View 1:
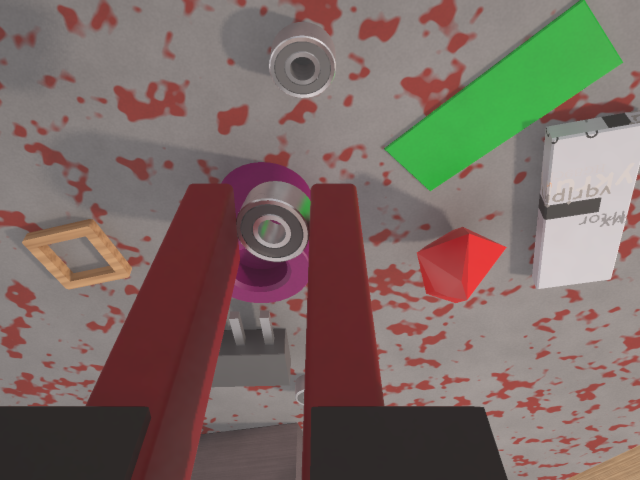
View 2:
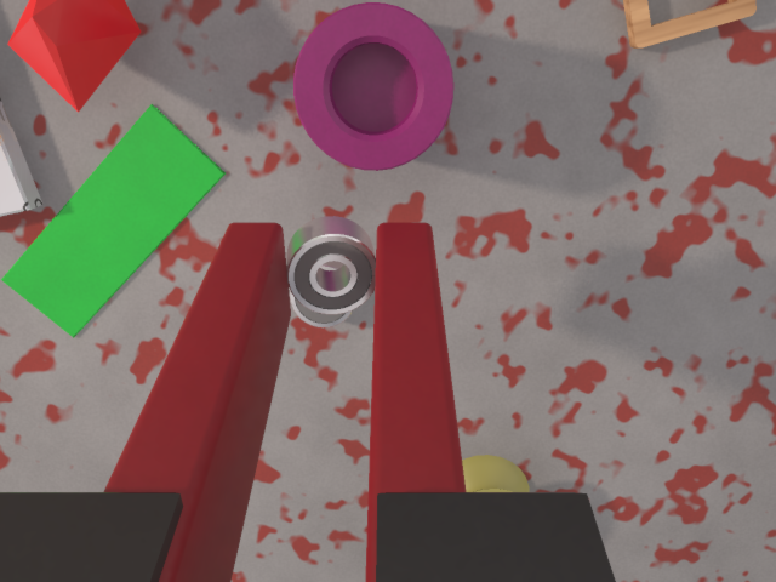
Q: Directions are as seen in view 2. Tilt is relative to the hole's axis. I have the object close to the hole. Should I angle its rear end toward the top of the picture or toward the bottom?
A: Top
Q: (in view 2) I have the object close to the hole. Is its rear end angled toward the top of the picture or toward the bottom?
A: Bottom
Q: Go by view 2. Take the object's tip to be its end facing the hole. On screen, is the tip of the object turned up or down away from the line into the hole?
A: up
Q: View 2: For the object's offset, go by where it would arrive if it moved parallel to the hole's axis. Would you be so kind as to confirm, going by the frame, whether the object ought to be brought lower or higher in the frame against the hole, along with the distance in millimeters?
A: Higher, 30.6 mm
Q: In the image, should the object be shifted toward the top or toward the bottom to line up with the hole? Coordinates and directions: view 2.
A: Toward the top
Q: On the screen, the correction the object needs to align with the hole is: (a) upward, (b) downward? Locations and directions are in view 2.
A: (a) upward
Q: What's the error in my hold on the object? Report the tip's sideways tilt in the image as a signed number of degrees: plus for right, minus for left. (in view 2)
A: -7.8°
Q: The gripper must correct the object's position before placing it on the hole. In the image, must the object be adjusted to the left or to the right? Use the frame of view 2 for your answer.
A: To the right
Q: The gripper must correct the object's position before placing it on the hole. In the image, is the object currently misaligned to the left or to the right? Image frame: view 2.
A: To the left
